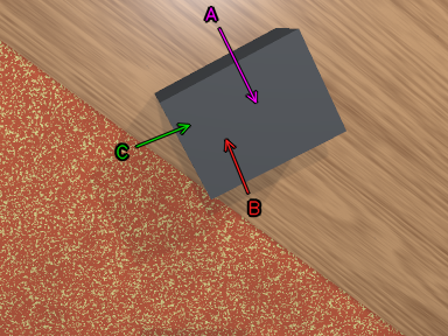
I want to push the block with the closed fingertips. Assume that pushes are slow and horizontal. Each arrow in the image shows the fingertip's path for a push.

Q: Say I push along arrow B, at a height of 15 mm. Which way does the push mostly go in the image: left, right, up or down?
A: up

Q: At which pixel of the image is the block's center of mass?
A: (244, 111)

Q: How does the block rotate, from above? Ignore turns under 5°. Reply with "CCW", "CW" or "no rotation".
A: CW
